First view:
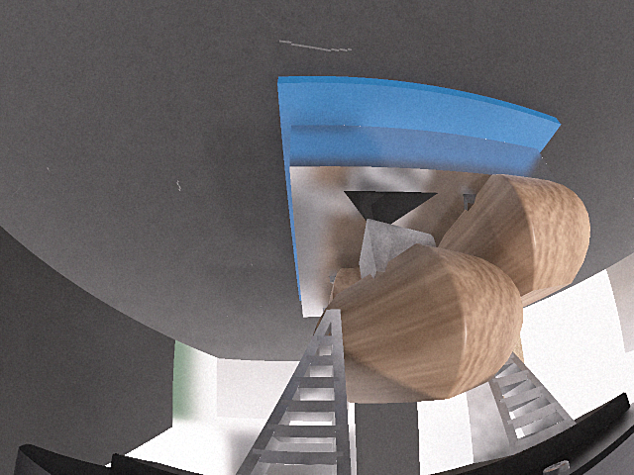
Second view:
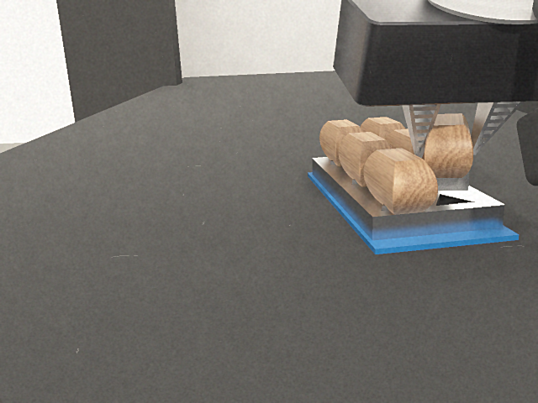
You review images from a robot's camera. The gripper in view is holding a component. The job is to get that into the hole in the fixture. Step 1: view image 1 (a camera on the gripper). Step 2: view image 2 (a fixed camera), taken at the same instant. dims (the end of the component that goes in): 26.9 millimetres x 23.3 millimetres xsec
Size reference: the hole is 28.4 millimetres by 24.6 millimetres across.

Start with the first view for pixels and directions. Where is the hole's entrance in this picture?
x=386, y=207
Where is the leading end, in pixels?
x=386, y=238
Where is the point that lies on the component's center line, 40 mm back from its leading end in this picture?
x=411, y=372
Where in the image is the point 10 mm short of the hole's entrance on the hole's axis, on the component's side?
x=392, y=237
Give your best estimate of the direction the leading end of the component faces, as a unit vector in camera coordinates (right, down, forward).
[-0.08, -0.87, 0.49]
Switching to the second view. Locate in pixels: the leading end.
x=446, y=187
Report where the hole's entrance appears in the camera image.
x=450, y=200
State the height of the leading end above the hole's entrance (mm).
7 mm
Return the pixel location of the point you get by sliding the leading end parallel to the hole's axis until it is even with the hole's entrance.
x=446, y=197
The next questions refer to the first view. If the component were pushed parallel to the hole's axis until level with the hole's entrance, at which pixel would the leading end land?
x=382, y=218
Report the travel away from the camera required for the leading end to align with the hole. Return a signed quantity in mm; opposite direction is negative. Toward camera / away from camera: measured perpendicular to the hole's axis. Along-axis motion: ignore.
-6
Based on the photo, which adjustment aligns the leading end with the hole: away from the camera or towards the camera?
Towards
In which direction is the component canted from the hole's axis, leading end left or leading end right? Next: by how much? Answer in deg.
Left, 3 deg
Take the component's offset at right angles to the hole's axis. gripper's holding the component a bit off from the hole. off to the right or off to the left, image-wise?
to the left
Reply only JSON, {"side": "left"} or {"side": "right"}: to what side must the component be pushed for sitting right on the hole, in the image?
{"side": "right"}
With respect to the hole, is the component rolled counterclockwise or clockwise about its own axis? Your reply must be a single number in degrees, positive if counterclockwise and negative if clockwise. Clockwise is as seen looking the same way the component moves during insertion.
-25
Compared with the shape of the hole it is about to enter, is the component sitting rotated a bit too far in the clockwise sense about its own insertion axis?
Yes
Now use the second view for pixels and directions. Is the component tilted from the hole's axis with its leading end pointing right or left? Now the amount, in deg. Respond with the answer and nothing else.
Right, 2 deg
